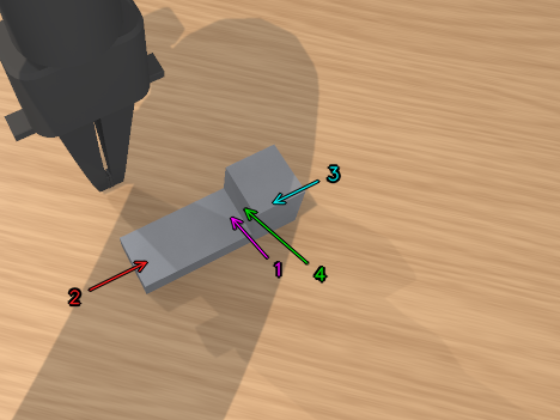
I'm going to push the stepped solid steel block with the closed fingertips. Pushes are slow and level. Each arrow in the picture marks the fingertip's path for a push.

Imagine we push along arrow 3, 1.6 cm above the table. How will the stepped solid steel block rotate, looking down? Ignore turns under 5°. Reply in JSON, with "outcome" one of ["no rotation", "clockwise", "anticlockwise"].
{"outcome": "no rotation"}
